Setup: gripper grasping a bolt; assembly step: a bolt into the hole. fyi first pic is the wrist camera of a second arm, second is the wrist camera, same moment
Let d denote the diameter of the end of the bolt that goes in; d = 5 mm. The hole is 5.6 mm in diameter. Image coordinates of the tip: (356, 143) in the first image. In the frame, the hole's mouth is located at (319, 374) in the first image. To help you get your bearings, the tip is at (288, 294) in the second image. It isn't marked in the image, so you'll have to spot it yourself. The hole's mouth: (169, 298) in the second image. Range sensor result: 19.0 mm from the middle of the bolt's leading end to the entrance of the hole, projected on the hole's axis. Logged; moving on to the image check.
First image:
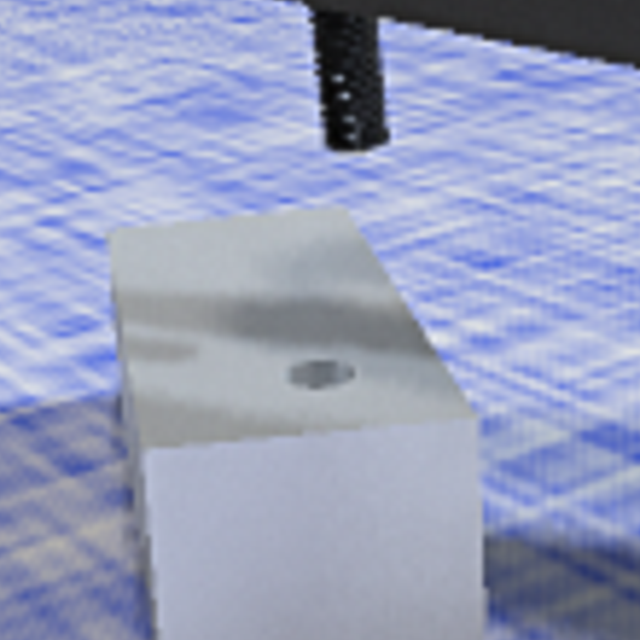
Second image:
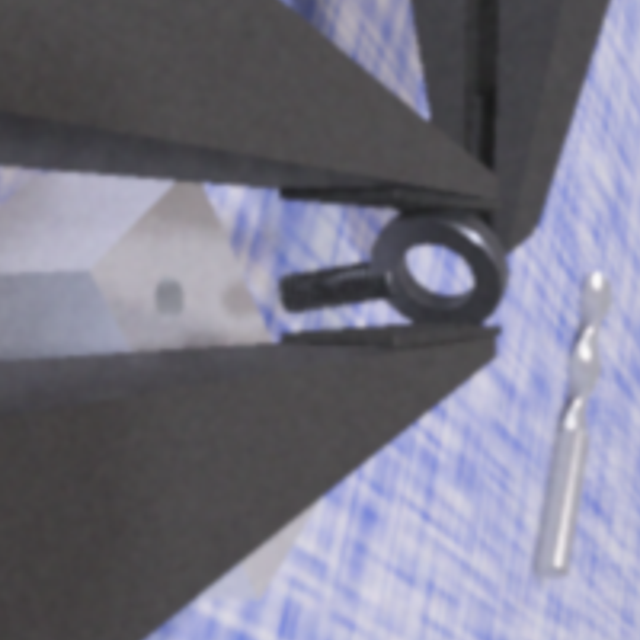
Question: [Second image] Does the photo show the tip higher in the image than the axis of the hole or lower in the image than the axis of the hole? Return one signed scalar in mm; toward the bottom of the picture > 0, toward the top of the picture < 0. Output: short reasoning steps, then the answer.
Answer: Tip at (288, 294), hole at (169, 298)
Gap along the axis ≈ 19.0 mm
Pushed straight in, it lands at (148, 300)
Its miss has a component of 0.5 px toward the bottom of the picture
Scale that way ≈ 8.18 px/mm
Offset = 0.5 / 8.18 = 0.1 mm
Final answer: 0.1
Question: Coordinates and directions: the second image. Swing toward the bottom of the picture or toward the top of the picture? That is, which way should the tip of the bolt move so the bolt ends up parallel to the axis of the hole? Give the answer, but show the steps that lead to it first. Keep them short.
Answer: Tip at (288, 294)
20 mm back along its center line: (443, 269)
If it were straight, that would be at (444, 287)
The difference has a component of 18.1 px toward the top of the picture
At about 8.77 px/mm, that's 18.1 / 8.77 = 2.1 mm
Its back end leans asin(2.1 / 20) = 6° that way, so its tip points toward the bottom of the picture
Final answer: Up
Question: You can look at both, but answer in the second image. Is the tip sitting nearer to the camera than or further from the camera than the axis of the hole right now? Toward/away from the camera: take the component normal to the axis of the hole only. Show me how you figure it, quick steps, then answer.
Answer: The second image: tip at (288, 294), hole at (169, 298)
The first image: tip at (356, 143), hole at (319, 374)
Let g be the gap along the axis, d the offset away from the second image's camera, and s the offset downward in the second image
s ≈ 0.1 mm
In the second image it looks 12.9 mm out along the axis: 0.81 g + 0.59 d = 12.9
In the first image it looks 3.7 mm across the axis (right is positive): -0.9 d + 0.43 s = 3.7
Solving: g = 18.9 mm, d = -4.1 mm
Final answer: Nearer
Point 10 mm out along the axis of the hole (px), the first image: (311, 253)
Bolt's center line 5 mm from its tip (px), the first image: (350, 79)
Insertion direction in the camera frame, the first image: [0.11, 0.95, 0.29]
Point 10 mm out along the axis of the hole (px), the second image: (241, 295)
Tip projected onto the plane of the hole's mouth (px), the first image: (368, 380)
